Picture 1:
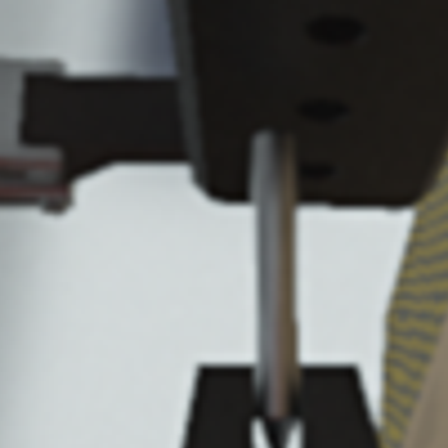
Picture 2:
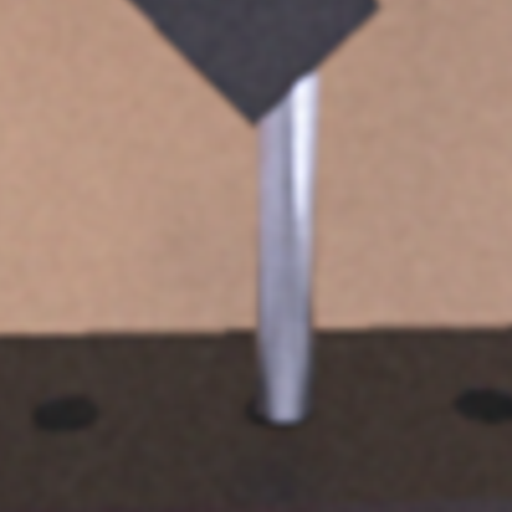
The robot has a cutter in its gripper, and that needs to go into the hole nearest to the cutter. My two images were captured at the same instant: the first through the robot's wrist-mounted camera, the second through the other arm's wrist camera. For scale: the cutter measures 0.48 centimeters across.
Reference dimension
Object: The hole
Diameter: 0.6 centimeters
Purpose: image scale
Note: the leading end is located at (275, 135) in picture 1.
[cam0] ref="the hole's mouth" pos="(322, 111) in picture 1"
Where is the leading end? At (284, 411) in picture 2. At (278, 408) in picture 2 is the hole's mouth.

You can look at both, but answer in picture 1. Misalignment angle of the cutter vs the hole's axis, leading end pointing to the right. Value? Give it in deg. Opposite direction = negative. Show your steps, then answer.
Leading end at (275, 135)
30 mm back along its center line: (277, 398)
If it were straight, that would be at (264, 398)
The difference has a component of 13.3 px to the right
At about 9.43 px/mm, that's 13.3 / 9.43 = 1.4 mm
Its rear end leans asin(1.4 / 30) = 3° that way, so its leading end points to the left
=> -3

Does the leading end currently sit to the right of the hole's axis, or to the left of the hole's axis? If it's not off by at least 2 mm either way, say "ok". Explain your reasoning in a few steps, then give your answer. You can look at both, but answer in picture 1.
Leading end at (275, 135), hole at (322, 111)
Gap along the axis ≈ 3.0 mm
Pushed straight in, it lands at (276, 110)
Its miss has a component of 46.7 px to the left
Scale that way ≈ 8.86 px/mm
Offset = 46.7 / 8.86 = 5.3 mm
=> Left
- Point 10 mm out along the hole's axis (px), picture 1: (320, 195)
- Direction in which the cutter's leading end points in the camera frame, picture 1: [0.00, -0.97, 0.25]
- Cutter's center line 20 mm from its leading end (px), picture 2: (286, 181)
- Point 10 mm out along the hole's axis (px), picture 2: (279, 307)
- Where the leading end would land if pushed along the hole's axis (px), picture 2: (283, 441)
